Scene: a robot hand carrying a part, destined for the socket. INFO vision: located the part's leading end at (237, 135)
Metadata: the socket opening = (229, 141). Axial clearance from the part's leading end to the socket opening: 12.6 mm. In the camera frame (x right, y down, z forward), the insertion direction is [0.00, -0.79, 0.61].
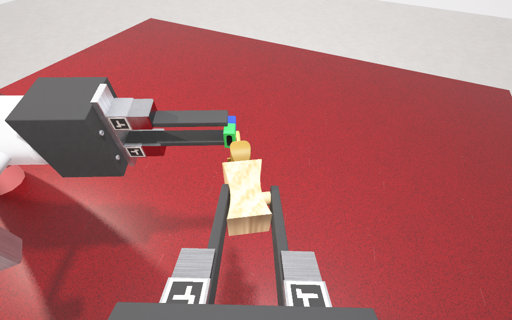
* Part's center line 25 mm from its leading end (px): (240, 159)
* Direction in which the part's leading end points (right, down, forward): [-0.14, -0.80, 0.58]
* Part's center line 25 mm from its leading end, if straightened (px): (236, 159)
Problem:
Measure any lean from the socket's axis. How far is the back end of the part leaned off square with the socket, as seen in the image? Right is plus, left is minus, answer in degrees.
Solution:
8°
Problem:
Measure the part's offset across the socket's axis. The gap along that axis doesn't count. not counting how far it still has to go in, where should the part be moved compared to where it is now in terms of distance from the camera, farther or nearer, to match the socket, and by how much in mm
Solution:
farther, 22.2 mm
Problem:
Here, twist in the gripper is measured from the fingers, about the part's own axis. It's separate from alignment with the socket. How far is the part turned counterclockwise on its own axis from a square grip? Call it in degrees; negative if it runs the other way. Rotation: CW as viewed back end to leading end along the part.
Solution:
0
